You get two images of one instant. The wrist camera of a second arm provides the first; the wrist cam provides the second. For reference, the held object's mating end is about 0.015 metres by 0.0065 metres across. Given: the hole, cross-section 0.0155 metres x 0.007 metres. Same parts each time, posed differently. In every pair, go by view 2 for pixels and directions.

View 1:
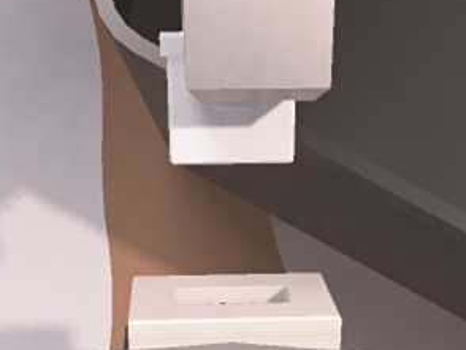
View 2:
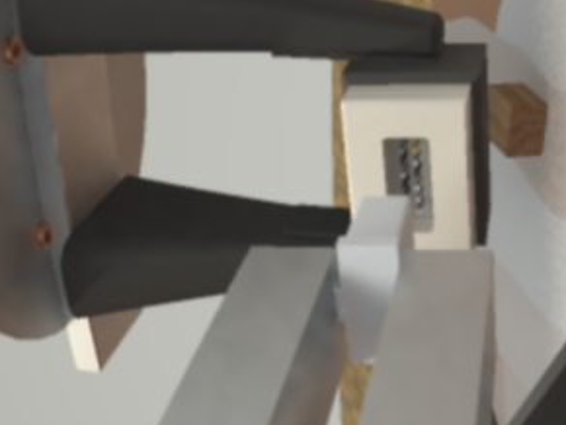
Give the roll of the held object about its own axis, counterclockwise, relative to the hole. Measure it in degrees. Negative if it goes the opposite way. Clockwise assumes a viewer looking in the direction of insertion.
0
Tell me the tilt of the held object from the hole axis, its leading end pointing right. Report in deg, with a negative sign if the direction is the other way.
0
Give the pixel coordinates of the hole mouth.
[408, 186]
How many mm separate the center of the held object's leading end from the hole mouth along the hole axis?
17.8 mm

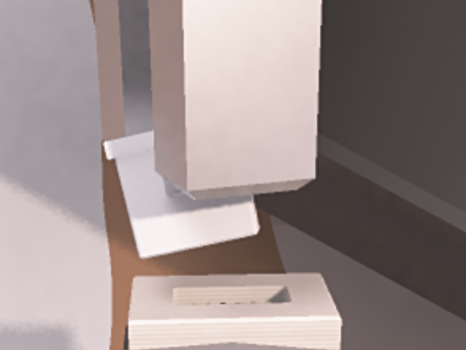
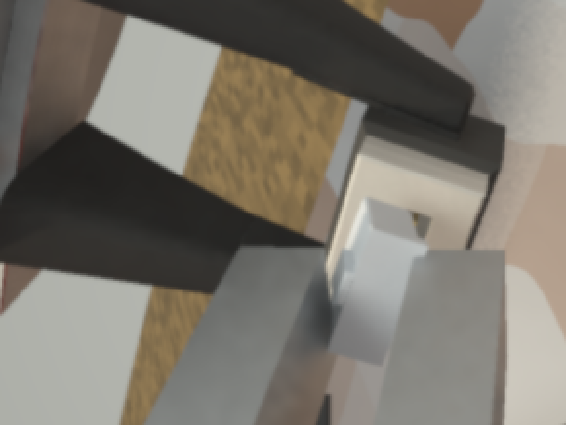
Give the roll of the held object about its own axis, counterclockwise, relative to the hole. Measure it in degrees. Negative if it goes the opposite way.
-4
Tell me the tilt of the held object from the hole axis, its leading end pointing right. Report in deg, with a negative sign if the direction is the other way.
-11
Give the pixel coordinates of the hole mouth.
[395, 256]
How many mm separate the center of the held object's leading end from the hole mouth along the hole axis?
8.1 mm

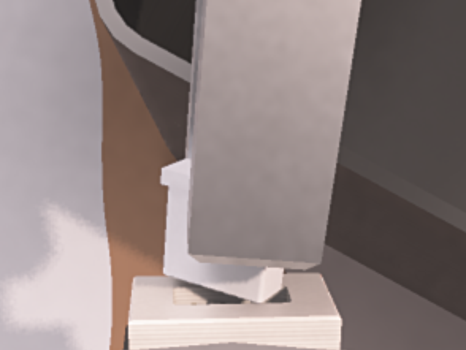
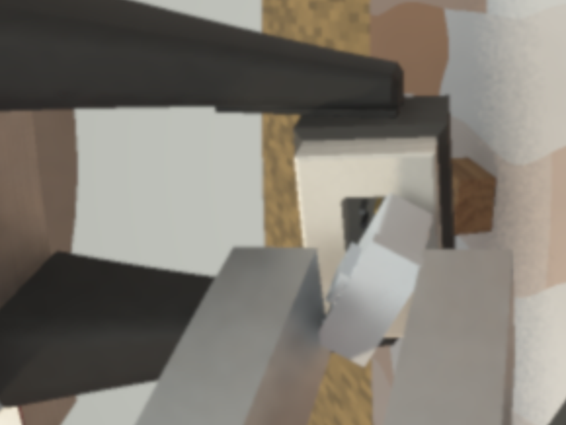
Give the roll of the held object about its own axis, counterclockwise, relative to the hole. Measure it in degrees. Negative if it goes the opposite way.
-32
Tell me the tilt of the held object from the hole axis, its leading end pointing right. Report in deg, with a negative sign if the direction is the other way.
3
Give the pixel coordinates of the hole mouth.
[371, 251]
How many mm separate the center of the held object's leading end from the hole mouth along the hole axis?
1.1 mm
